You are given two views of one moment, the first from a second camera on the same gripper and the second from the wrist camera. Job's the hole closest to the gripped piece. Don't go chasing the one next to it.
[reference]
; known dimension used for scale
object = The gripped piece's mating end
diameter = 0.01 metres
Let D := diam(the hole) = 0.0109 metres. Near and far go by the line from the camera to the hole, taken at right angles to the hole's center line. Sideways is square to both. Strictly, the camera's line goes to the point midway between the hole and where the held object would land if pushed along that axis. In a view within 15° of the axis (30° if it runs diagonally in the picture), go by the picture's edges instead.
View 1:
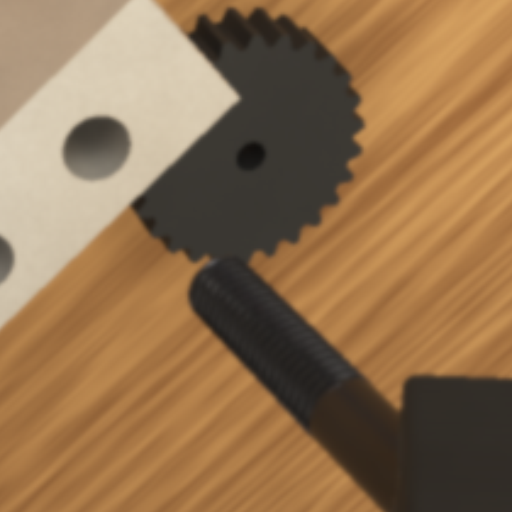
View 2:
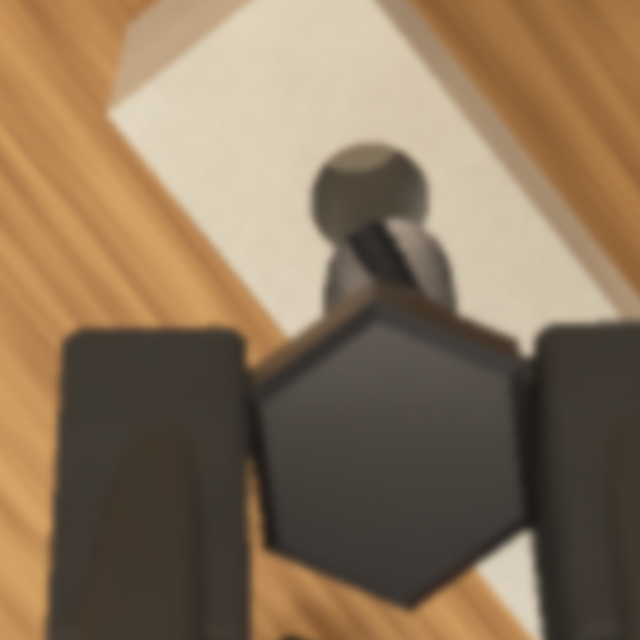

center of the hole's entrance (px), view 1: (97, 148)
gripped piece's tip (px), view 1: (218, 286)
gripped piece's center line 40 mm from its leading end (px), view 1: (379, 448)
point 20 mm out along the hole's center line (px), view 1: (143, 215)
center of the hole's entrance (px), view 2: (370, 201)
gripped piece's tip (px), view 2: (389, 281)
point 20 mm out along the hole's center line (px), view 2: (380, 254)
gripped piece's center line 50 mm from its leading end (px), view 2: (391, 415)
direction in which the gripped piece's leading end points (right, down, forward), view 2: [0.07, -0.20, 0.98]
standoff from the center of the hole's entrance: 41 mm
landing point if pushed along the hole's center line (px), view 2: (366, 169)
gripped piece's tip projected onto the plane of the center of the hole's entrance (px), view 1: (115, 143)

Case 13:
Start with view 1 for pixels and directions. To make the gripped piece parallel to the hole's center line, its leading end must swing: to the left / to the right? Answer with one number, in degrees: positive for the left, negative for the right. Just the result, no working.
-6

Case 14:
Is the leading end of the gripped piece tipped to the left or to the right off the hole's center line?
left

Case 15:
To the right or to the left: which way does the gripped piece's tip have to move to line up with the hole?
left

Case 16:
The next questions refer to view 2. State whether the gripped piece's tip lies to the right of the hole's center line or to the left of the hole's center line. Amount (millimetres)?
0 mm
